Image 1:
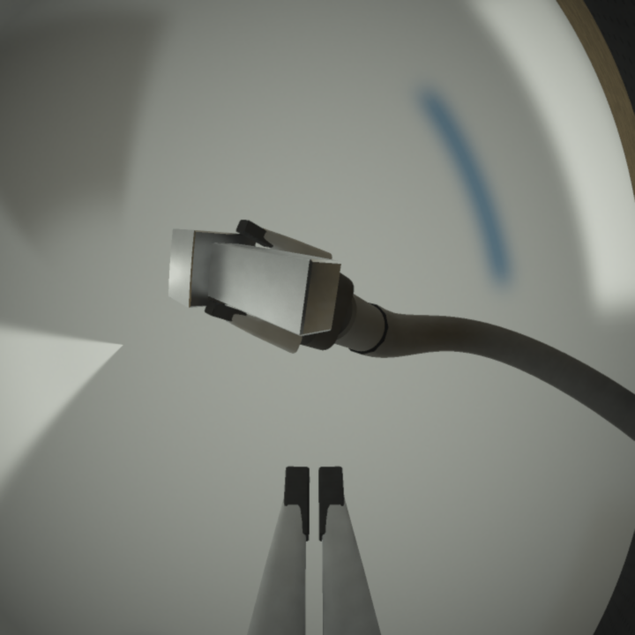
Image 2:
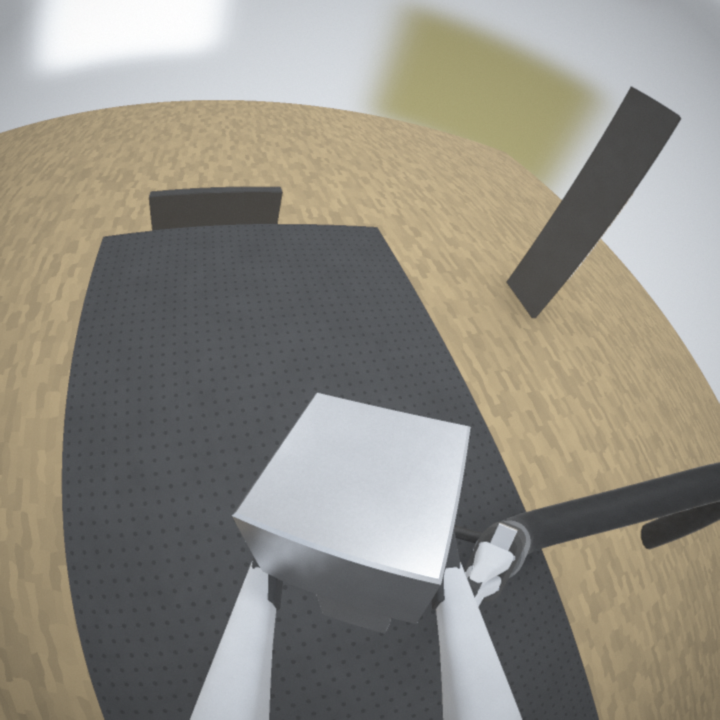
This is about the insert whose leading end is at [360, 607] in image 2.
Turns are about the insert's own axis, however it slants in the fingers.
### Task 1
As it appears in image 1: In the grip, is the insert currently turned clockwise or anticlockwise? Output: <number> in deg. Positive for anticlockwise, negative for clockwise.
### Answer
19
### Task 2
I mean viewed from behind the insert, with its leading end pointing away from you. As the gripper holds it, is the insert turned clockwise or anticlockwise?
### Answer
Clockwise
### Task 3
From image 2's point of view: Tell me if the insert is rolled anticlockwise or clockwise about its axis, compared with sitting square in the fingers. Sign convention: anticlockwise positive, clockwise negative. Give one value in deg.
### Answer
-19
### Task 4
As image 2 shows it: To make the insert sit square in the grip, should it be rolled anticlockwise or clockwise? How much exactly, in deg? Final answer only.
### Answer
Anticlockwise, 19°
